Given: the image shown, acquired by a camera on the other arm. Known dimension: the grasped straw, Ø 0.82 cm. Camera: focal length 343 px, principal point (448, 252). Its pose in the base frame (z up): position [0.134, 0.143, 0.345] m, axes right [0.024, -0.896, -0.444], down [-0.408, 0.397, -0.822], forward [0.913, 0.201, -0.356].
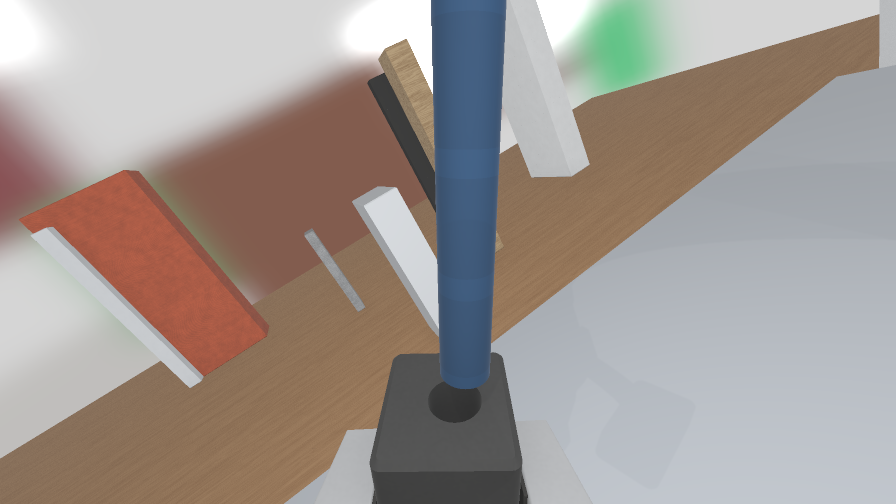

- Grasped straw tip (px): (464, 370)
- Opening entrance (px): (454, 399)
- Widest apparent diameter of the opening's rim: 54 px
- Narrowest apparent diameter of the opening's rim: 43 px
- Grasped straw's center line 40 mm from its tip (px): (467, 109)
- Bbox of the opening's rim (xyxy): [427, 379, 481, 422]
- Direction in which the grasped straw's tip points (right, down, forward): [0.01, 0.92, 0.38]
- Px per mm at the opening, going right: 5.9
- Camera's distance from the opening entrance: 6.4 cm
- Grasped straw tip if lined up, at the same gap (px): (453, 374)
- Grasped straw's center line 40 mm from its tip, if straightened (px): (459, 109)

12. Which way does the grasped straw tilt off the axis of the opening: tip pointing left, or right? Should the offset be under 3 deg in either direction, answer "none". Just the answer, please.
none

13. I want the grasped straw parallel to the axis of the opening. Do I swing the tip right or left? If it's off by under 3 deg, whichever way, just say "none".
none

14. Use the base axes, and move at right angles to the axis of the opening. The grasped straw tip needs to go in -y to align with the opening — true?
No

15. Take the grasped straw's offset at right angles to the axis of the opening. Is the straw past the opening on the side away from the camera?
Yes

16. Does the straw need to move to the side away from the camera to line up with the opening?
No

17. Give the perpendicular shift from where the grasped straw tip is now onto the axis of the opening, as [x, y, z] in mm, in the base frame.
[-0.9, 1.6, 0.7]

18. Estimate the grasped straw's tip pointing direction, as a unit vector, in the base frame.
[-0.03, 0.43, -0.90]

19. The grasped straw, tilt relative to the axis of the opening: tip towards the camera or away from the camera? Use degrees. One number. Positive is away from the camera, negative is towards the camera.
-2

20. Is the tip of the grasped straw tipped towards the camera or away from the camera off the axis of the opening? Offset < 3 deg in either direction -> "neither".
neither

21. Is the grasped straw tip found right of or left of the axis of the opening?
Right

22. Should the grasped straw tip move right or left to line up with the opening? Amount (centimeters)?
Left, 0.2 cm

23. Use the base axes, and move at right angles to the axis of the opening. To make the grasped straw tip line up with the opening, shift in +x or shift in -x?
-x
